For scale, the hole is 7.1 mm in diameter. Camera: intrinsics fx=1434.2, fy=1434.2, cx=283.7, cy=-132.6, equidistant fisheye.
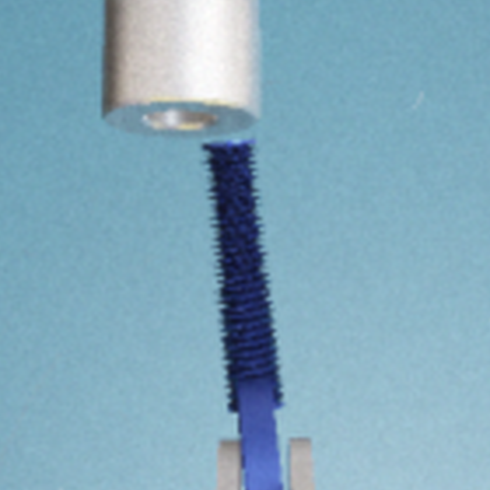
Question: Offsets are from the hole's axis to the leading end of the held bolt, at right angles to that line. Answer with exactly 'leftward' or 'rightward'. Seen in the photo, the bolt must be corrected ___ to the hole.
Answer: leftward
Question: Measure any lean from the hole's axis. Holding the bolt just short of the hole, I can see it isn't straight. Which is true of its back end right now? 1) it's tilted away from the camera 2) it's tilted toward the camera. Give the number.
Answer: 1
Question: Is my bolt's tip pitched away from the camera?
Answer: No.
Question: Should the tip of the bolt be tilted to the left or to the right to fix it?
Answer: The tip should be tilted to the right.
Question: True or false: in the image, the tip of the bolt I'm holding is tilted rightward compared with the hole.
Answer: False
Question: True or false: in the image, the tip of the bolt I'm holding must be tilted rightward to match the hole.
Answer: True
